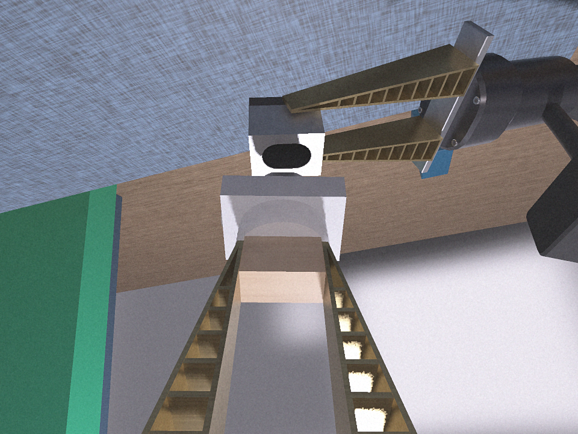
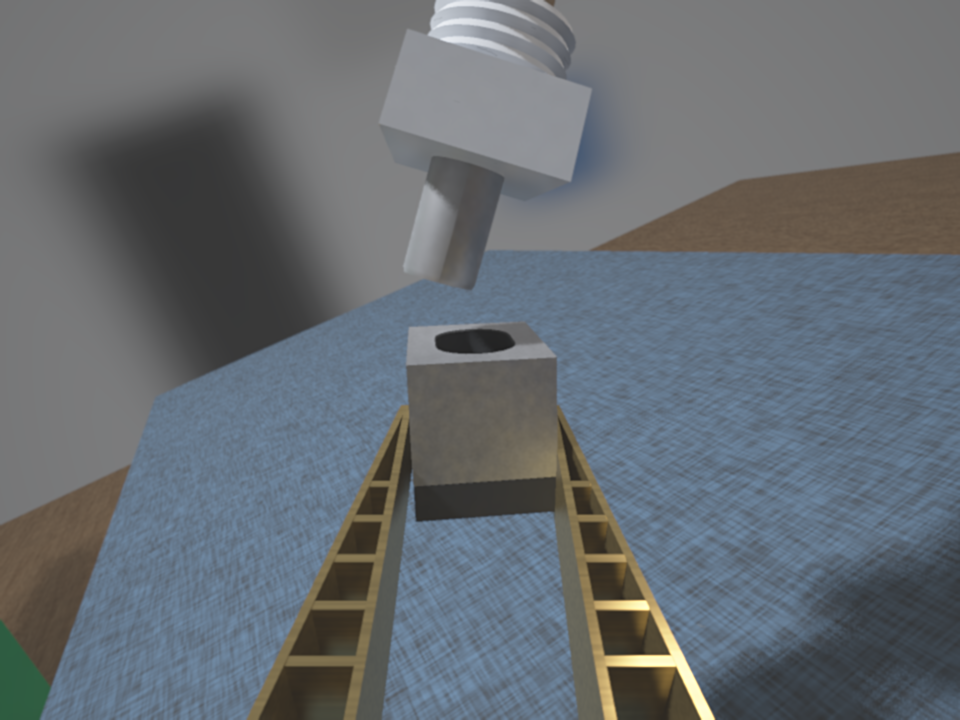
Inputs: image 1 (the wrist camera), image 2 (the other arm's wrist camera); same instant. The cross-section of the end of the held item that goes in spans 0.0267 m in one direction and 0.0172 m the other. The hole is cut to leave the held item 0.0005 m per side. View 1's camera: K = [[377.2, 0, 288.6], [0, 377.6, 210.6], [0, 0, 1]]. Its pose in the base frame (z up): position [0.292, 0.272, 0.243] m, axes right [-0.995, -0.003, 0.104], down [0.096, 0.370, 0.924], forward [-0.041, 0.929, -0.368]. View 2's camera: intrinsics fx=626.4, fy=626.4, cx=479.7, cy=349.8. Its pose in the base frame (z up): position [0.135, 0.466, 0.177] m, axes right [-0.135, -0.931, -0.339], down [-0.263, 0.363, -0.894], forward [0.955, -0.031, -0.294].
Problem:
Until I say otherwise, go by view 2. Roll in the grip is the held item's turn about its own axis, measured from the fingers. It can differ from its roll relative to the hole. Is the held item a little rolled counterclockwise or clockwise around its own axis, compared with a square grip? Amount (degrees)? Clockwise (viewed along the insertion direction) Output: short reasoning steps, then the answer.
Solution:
Across its leading end, its midline runs from (404, 270) to (470, 288)
Square in the fingers, that would run from (404, 270) to (470, 288)
So it's rolled about 0°
=> 0°
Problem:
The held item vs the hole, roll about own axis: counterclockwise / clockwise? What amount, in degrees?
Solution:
Clockwise, 1°
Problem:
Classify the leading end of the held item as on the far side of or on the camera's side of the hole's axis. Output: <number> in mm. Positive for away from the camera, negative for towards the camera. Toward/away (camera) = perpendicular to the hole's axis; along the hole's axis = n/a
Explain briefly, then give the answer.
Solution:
View 2: leading end at (437, 279), hole at (473, 340)
View 1: leading end at (283, 185), hole at (286, 156)
Let g be the gap along the axis, d the offset away from view 2's camera, and s the offset to the right in view 2
s ≈ -8.1 mm
In view 2 it looks 14.9 mm out along the axis: 0.98 g + 0.22 d + 0.01 s = 14.9
In view 1 it looks -3.2 mm across the axis (right is positive): -0.99 d + 0.12 s = -3.2
Solving: g = 14.8 mm, d = 2.3 mm
=> 2.3
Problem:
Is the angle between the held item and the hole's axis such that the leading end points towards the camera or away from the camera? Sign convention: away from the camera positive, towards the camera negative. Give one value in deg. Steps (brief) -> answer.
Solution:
If it were straight, the held item would be seen about 83° from end-on
It's seen about 87° from end-on
Its tail end leans 87 - 83 = 4° away from the camera, so its leading end points towards the camera
=> -4
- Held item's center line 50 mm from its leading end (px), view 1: (282, 237)
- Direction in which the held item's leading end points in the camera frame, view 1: [-0.01, -0.53, 0.85]
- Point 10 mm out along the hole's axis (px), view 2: (472, 299)
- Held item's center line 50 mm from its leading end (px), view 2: (494, 67)
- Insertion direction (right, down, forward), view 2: [0.03, 0.97, 0.23]
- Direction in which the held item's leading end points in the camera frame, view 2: [-0.27, 0.95, 0.14]
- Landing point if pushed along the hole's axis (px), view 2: (440, 339)
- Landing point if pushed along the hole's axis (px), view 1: (282, 167)
